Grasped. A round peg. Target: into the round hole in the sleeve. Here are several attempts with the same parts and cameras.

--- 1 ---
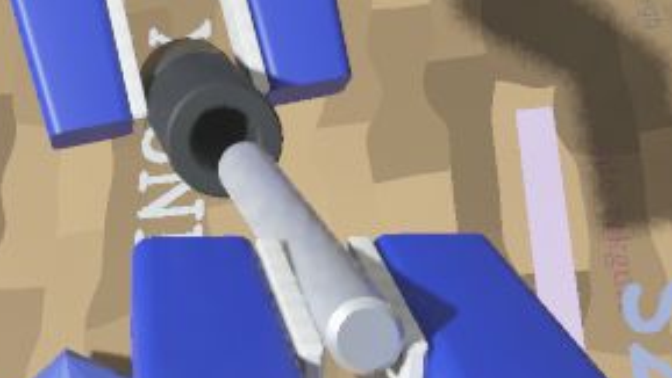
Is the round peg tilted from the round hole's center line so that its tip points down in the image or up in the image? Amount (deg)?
0°
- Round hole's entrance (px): [225, 140]

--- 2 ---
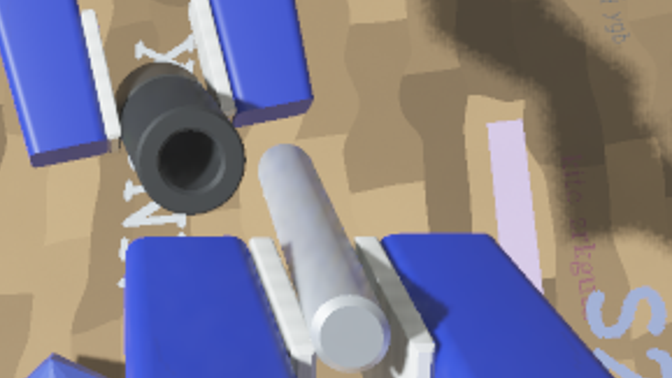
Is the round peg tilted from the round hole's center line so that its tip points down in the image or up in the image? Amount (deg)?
0°
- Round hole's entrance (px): [191, 161]

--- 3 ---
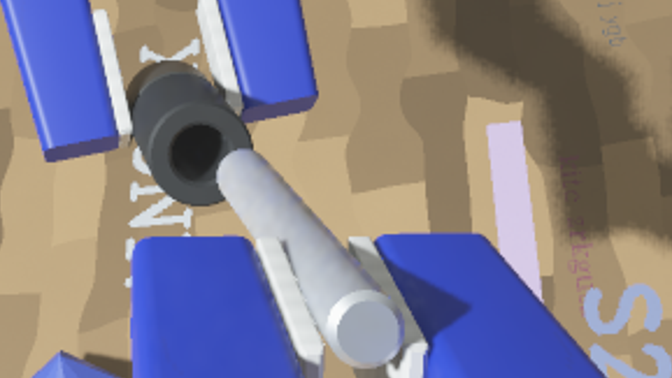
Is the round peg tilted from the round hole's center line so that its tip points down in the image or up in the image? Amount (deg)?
Down, 1°
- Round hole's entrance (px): [201, 154]

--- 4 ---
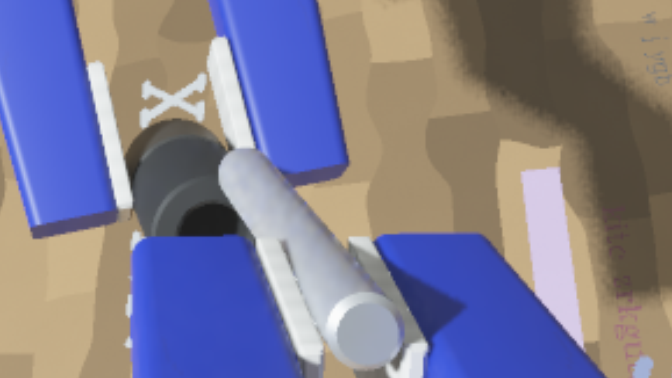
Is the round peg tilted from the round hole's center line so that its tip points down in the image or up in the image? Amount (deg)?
0°
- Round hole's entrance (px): [214, 238]

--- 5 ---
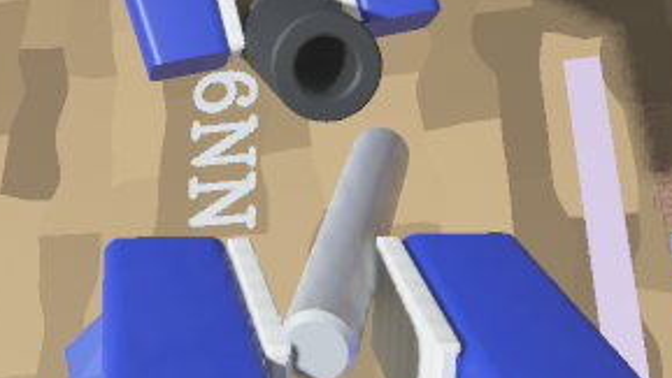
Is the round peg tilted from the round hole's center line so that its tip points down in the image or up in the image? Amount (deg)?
Up, 3°
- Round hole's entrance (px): [327, 67]

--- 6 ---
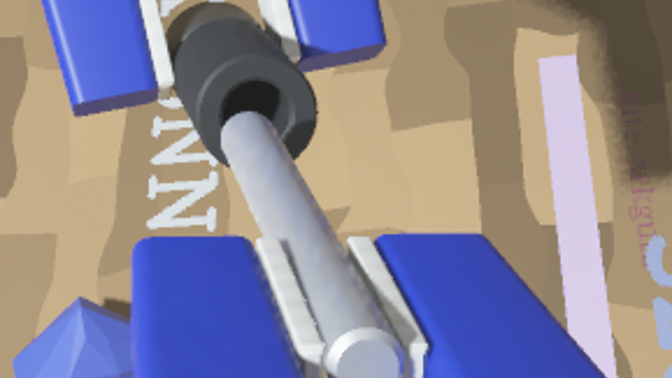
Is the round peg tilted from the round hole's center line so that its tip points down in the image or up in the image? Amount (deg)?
Up, 4°
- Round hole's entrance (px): [257, 114]

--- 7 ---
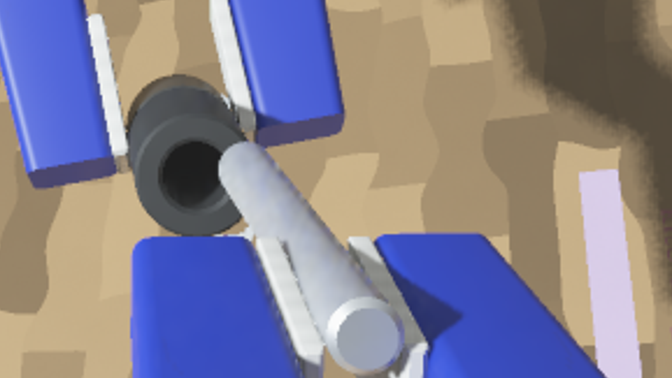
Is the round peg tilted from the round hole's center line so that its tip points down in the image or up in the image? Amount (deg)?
Up, 3°
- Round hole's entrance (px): [196, 176]

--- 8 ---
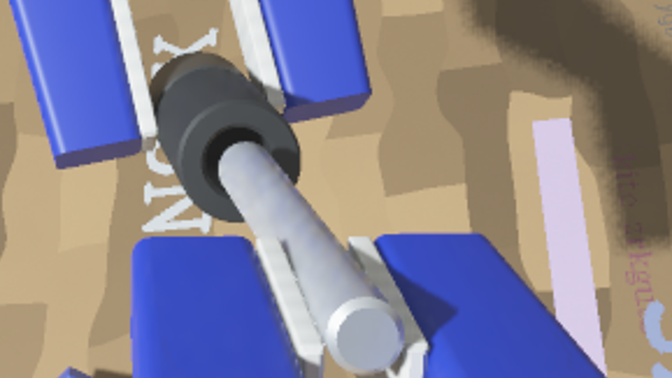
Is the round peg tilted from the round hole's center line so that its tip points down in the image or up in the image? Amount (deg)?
0°
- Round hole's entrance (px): [240, 162]
